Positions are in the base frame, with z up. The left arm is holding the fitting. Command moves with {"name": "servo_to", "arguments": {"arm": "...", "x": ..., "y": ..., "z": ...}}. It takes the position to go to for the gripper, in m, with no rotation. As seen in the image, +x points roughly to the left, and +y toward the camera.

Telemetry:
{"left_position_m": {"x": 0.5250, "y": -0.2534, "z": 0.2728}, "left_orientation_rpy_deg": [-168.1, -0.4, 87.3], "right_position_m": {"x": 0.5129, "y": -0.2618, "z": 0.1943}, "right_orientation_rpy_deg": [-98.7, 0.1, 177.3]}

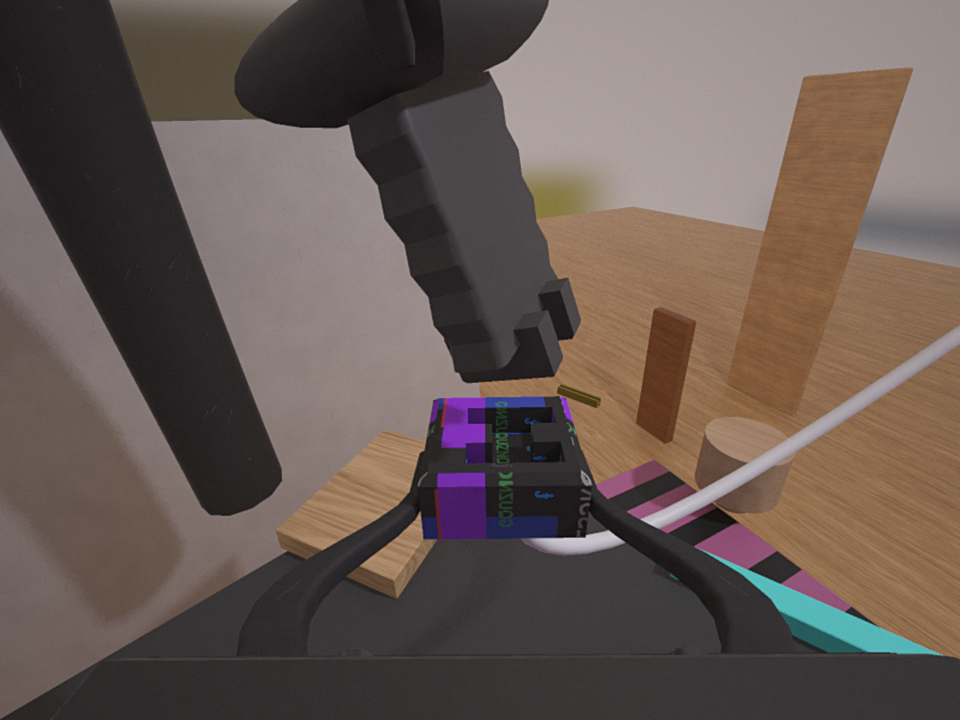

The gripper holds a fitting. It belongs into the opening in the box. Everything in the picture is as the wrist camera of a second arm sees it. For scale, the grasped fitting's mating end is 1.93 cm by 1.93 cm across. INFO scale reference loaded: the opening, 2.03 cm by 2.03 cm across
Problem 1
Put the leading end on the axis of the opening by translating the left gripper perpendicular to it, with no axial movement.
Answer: {"name": "servo_to", "arguments": {"arm": "left", "x": 0.5273, "y": -0.2536, "z": 0.2728}}
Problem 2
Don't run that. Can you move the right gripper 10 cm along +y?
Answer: {"name": "servo_to", "arguments": {"arm": "right", "x": 0.5129, "y": -0.1618, "z": 0.1943}}
